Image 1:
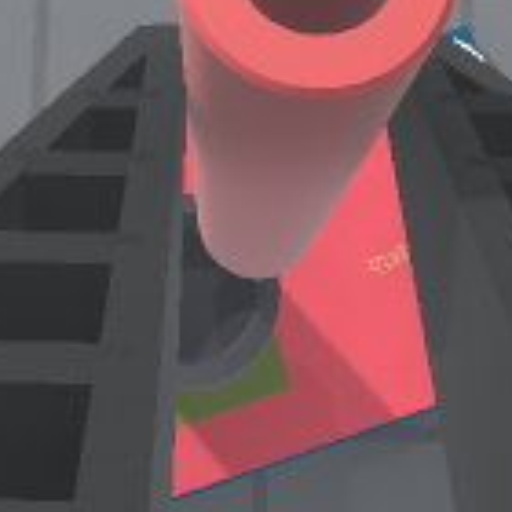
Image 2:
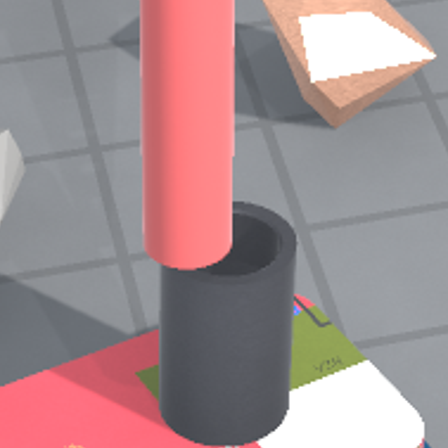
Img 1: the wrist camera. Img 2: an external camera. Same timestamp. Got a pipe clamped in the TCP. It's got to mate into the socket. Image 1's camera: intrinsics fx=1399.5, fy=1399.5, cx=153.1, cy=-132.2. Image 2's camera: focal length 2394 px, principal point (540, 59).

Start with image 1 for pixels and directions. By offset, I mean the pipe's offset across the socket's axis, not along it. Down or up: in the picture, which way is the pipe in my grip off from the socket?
up
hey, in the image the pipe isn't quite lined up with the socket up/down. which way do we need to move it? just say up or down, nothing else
down
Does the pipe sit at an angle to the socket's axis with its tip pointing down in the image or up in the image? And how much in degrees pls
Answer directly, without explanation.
0°
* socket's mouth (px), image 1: (188, 287)
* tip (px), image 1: (257, 217)
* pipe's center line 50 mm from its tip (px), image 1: (270, 161)
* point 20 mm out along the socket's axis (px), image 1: (183, 275)
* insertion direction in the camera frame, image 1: [0.05, 0.36, 0.93]
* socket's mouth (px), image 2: (228, 242)
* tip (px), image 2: (187, 241)
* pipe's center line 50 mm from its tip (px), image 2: (187, 25)
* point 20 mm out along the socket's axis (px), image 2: (231, 162)
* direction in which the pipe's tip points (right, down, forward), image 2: [-0.08, 0.83, 0.55]
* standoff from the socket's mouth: 9 mm
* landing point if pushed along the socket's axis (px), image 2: (186, 276)
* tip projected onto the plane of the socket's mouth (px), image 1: (256, 225)
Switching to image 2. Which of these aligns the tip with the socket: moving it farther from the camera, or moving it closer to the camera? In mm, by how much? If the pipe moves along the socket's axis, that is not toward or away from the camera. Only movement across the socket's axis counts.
farther, 11 mm
